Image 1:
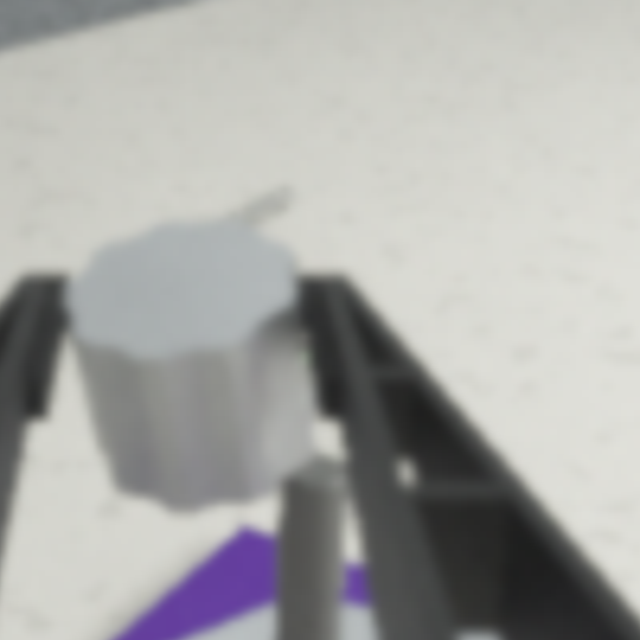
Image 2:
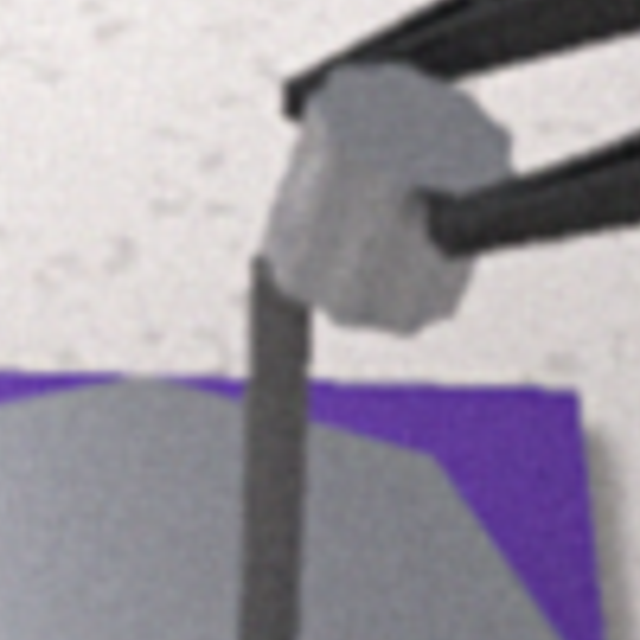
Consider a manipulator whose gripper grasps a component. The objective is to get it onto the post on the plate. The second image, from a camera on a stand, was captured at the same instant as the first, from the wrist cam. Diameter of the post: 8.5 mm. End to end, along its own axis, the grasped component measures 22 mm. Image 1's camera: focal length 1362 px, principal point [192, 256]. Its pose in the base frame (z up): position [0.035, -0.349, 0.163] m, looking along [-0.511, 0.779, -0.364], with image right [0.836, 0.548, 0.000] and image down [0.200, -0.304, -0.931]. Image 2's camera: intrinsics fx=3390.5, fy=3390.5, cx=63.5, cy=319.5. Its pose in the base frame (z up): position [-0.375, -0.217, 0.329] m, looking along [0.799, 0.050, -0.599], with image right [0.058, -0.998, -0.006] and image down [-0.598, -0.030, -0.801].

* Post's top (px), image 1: [313, 467]
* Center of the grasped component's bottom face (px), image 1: [208, 437]
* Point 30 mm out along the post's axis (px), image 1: [322, 229]
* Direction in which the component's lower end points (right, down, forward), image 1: [0.15, 0.82, 0.55]
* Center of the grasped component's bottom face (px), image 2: [359, 271]
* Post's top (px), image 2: [282, 262]
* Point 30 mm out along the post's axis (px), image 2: [290, 58]
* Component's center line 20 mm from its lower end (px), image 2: [410, 140]
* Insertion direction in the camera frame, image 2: [0.01, 0.80, 0.60]
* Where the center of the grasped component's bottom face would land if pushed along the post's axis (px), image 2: [357, 307]
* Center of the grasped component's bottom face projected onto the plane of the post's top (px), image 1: [207, 478]

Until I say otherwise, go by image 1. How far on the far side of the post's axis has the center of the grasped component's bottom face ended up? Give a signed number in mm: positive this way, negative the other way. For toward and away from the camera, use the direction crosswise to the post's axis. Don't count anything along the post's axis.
-3.4

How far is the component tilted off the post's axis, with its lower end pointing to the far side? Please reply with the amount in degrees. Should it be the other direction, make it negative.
13

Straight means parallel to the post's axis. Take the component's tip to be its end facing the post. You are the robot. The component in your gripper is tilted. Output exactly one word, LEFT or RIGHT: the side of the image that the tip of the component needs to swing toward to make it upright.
LEFT

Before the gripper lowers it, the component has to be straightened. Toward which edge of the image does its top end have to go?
Right

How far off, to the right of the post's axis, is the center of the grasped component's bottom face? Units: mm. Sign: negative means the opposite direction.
-12.4
